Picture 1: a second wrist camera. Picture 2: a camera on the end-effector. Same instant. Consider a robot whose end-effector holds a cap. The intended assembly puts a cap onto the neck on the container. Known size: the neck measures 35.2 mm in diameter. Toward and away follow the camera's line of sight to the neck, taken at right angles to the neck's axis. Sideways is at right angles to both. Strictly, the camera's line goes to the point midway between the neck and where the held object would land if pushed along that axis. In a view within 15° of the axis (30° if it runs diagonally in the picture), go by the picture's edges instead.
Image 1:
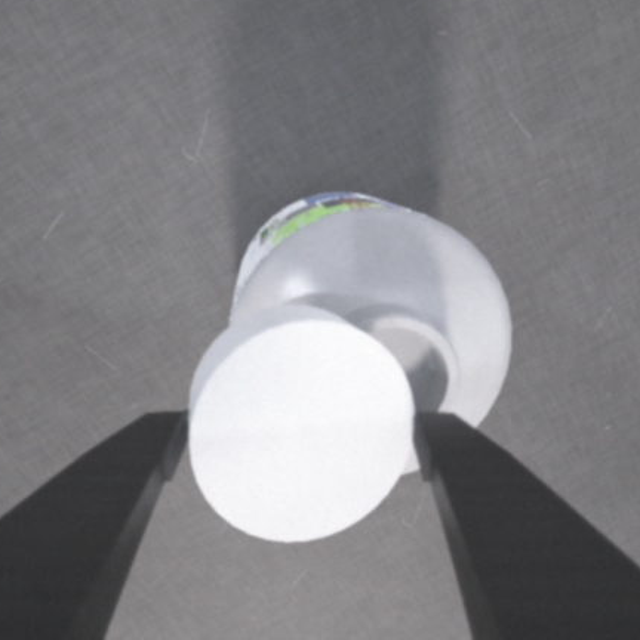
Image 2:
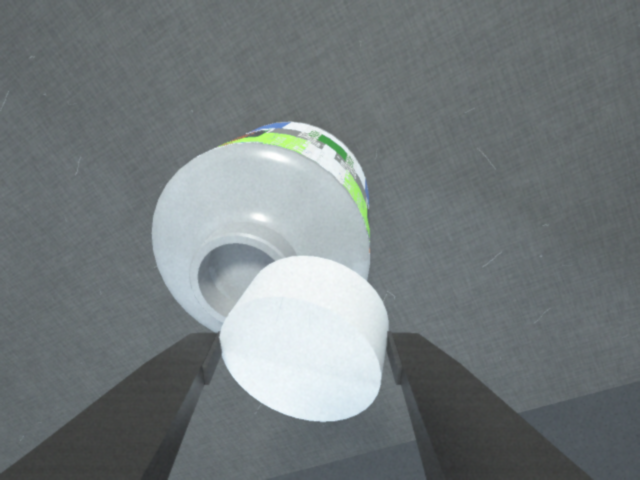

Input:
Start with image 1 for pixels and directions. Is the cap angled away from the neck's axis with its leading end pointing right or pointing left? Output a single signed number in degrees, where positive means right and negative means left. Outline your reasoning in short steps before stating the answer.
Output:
Leading end at (289, 400)
10 mm back along its center line: (299, 417)
If it were straight, that would be at (291, 423)
The difference has a component of 8.8 px right
At about 5.15 px/mm, that's 8.8 / 5.15 = 1.7 mm
Its tail end leans asin(1.7 / 10) = 10° that way, so its leading end points left
Answer: -10
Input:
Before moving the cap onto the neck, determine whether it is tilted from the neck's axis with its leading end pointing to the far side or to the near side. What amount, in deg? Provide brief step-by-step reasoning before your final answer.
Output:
Leading end at (289, 400)
10 mm back along its center line: (299, 417)
If it were straight, that would be at (291, 423)
The difference has a component of 2.5 px to the near side
At about 4.64 px/mm, that's 2.5 / 4.64 = 0.5 mm
Its tail end leans asin(0.5 / 10) = 3° that way, so its leading end points to the far side
Answer: 3° to the far side
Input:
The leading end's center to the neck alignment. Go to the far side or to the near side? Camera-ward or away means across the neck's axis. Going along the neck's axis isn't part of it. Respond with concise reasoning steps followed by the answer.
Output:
Image 1: leading end at (289, 400), neck at (390, 384)
Image 2: leading end at (315, 317), neck at (241, 284)
Let g be the gap along the axis, d the offset away from image 1's camera, and s the offset to the right in image 1
s ≈ -22.9 mm
In image 1 it looks -7.6 mm out along the axis: 0.48 g + 0.86 d + 0.17 s = -7.6
In image 2 it looks -2.3 mm out along the axis: 0.57 g - 0.53 d + 0.62 s = -2.3
Solving: g = 11.1 mm, d = -10.5 mm
Answer: far side
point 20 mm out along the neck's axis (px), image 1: (414, 426)
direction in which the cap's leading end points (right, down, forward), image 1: [-0.25, -0.13, 0.96]
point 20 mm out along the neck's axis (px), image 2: (219, 321)
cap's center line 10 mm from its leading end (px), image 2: (305, 342)
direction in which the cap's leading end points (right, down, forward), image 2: [0.25, -0.48, 0.84]
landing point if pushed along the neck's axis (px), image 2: (320, 297)
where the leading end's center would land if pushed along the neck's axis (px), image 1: (286, 378)
